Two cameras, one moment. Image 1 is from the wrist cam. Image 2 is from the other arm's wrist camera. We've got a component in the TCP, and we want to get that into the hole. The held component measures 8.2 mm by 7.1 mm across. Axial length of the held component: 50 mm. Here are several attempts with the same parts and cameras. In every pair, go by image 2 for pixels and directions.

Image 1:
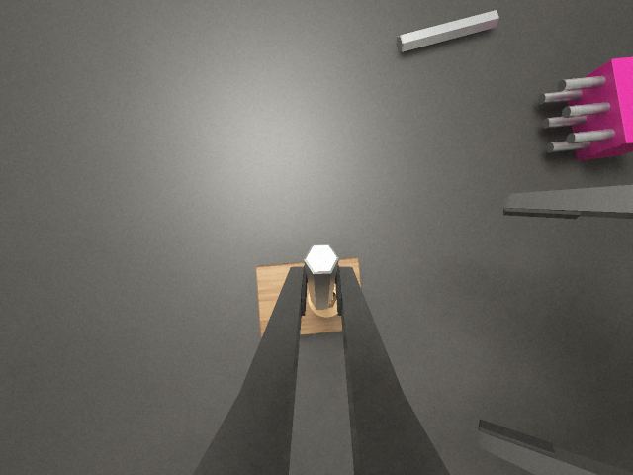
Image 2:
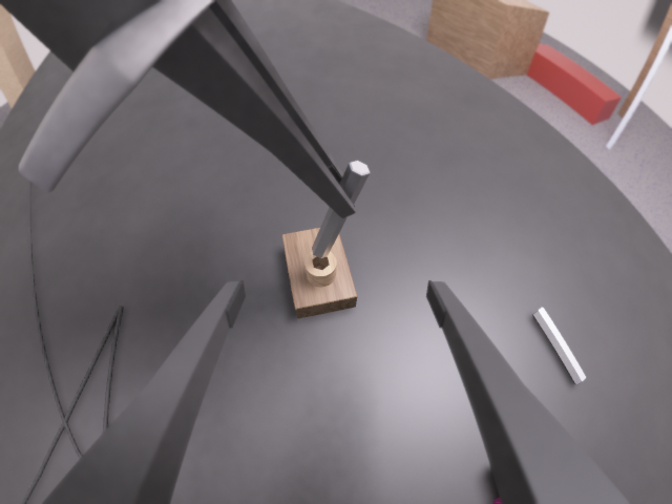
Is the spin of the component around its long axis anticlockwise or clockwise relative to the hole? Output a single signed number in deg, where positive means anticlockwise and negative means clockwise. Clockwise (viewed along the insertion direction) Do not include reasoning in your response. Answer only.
-2
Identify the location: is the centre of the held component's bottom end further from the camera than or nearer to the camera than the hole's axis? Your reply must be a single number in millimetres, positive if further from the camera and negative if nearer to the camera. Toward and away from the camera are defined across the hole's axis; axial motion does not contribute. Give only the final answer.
2.4
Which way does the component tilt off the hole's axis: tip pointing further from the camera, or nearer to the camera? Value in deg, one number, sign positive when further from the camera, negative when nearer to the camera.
-5
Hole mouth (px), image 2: [320, 262]
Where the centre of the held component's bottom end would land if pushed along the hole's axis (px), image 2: [319, 258]
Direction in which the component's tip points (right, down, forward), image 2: [-0.32, 0.58, 0.75]

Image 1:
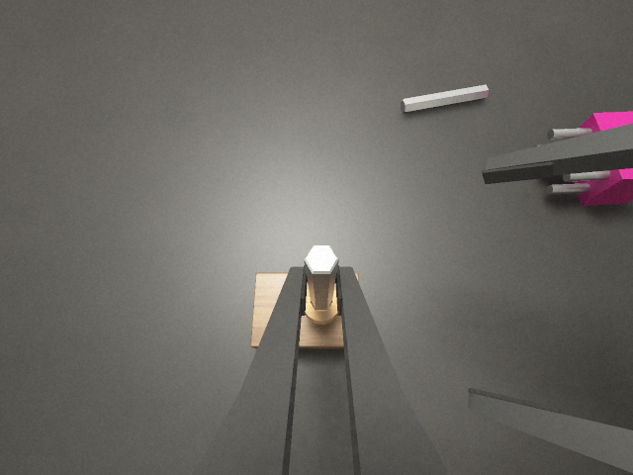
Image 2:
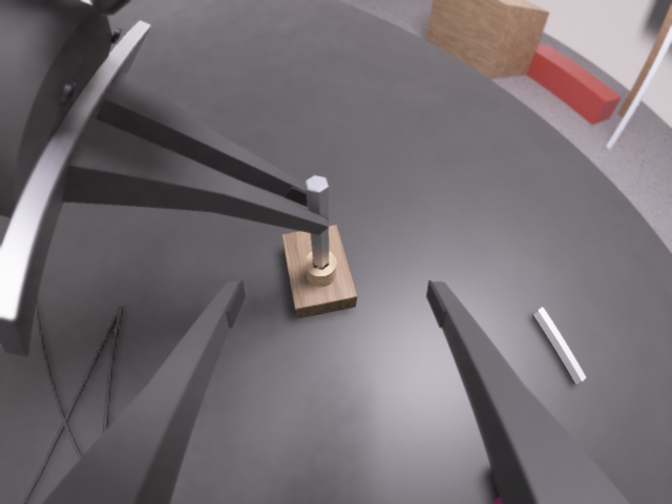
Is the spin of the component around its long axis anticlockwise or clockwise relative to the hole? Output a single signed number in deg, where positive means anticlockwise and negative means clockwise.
0
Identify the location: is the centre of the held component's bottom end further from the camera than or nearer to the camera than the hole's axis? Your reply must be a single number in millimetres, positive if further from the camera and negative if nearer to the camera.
0.0
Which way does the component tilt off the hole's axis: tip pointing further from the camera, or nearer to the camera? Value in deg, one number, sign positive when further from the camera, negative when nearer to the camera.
0
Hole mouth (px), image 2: [320, 262]
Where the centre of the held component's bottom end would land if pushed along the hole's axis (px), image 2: [320, 262]
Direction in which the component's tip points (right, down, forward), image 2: [-0.01, 0.53, 0.85]

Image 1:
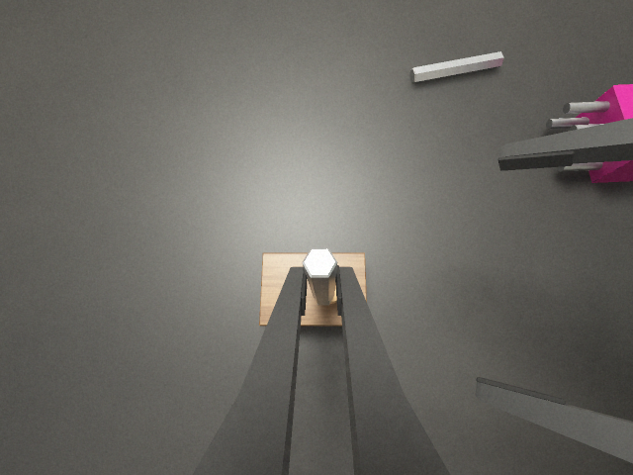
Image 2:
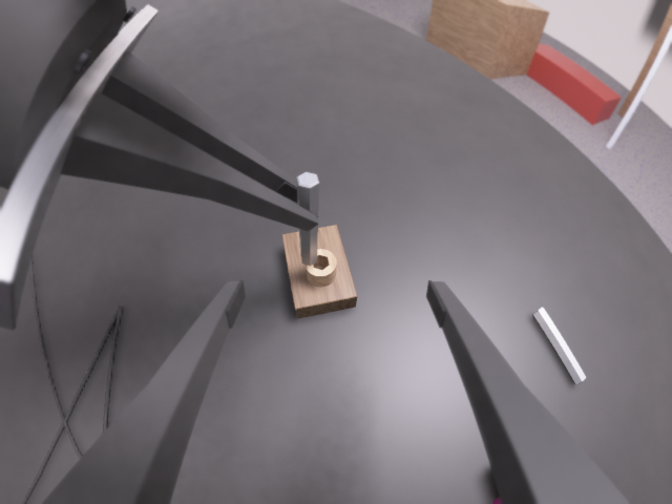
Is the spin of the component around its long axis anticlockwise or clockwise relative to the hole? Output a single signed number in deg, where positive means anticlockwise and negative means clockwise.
0
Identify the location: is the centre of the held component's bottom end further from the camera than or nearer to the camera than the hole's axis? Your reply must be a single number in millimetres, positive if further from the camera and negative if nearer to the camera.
1.4
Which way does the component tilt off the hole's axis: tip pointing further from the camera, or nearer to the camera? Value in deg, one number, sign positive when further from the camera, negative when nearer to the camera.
-2
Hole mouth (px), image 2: [320, 262]
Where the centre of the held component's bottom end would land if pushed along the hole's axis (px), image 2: [309, 260]
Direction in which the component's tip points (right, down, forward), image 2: [-0.06, 0.56, 0.83]

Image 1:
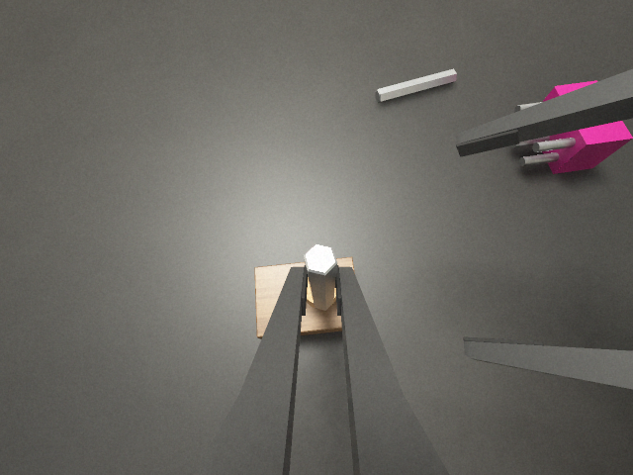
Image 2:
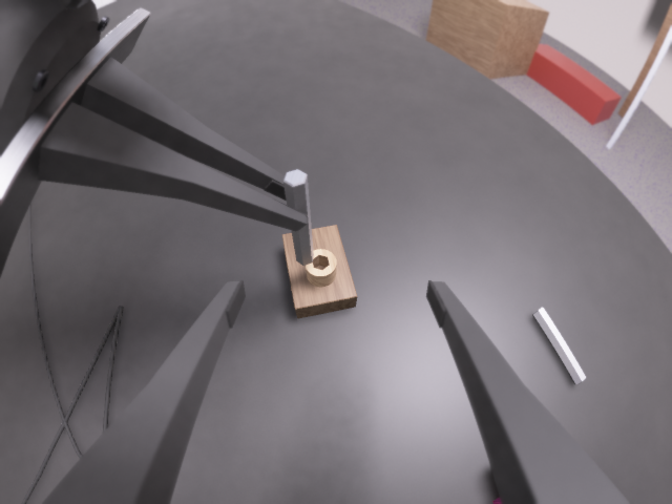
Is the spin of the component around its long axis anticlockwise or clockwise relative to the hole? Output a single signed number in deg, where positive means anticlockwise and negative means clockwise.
-20
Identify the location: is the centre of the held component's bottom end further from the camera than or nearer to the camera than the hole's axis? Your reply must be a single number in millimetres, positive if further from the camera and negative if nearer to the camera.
-1.0
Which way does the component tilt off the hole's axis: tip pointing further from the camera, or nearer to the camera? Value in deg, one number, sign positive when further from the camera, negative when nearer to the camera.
-1
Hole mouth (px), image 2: [320, 262]
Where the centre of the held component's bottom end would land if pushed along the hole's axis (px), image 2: [306, 265]
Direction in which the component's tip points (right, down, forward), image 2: [-0.01, 0.54, 0.84]
